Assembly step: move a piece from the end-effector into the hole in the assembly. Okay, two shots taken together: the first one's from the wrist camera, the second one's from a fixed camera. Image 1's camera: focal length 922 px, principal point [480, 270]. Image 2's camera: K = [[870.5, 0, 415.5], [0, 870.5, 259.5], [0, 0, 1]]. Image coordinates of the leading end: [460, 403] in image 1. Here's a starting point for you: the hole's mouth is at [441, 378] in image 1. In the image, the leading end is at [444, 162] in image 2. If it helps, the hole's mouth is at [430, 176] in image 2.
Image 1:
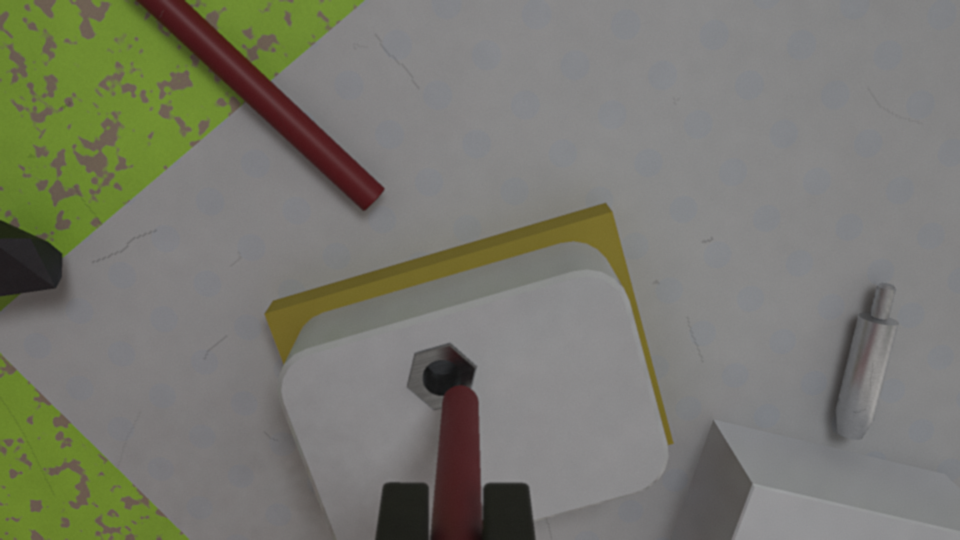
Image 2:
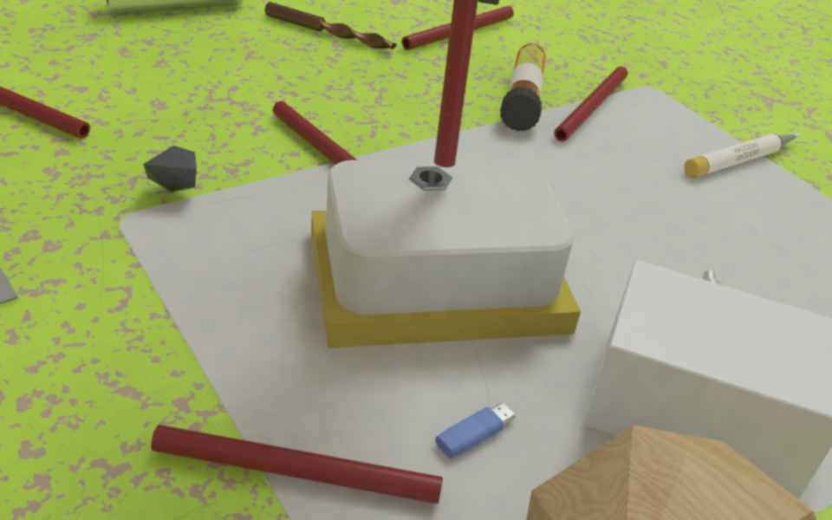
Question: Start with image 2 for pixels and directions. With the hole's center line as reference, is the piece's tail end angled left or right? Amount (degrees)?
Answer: 0.5° left
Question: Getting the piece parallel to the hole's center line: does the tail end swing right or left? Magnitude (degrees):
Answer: 0.5° right
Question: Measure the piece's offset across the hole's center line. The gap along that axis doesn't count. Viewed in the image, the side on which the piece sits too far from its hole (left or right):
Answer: Right
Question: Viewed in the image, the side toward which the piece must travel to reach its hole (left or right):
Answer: Left
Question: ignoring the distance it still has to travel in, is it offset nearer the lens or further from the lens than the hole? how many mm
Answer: nearer the lens, 2.8 mm
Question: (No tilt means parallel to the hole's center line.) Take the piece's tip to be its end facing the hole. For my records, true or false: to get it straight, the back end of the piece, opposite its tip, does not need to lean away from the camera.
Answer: True
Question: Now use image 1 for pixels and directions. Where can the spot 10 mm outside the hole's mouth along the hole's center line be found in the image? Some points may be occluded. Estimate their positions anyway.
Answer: [441, 393]
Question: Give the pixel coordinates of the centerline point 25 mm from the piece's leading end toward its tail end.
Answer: [459, 439]
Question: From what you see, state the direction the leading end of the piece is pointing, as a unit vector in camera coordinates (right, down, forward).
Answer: [-0.01, -0.19, 0.98]
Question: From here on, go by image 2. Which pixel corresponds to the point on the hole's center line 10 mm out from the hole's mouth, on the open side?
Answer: [433, 156]
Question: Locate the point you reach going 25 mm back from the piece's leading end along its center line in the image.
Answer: [451, 107]
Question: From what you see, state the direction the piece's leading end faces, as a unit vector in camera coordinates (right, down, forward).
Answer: [-0.10, 0.83, 0.55]
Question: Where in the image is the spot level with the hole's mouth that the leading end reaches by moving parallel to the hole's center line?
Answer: [441, 181]
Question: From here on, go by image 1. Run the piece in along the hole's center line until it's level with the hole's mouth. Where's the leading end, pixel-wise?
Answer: [460, 387]
